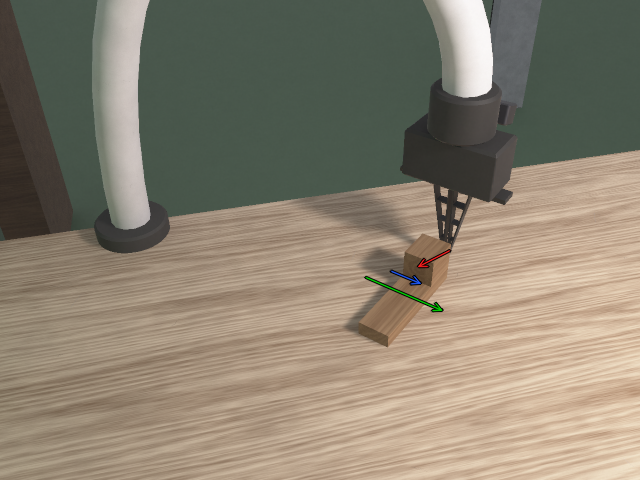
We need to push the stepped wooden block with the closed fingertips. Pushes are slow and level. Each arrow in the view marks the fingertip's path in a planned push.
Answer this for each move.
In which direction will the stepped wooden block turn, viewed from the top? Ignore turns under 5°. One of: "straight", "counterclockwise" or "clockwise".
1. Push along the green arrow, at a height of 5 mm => counterclockwise
